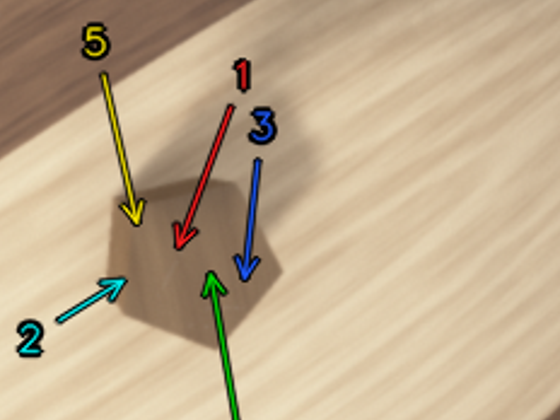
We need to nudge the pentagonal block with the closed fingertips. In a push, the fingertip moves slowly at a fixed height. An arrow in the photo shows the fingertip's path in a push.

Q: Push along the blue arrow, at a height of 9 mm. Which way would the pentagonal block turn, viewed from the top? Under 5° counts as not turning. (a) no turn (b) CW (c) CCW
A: b
